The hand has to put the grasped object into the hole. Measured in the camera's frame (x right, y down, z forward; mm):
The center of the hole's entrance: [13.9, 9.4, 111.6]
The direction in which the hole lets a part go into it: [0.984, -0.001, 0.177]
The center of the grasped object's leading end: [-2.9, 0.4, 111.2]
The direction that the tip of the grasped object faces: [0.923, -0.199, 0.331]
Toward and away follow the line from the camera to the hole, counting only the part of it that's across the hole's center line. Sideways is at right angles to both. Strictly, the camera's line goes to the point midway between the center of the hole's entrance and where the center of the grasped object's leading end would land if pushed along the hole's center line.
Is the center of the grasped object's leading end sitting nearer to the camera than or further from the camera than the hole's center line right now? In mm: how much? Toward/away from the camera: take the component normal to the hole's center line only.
2 mm further
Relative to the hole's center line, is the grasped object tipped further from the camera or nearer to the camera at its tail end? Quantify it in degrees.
9° nearer
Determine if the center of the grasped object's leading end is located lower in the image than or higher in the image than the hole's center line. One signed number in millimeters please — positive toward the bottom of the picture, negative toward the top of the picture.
-9
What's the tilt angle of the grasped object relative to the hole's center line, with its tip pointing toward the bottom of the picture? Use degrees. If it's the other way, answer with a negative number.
-12
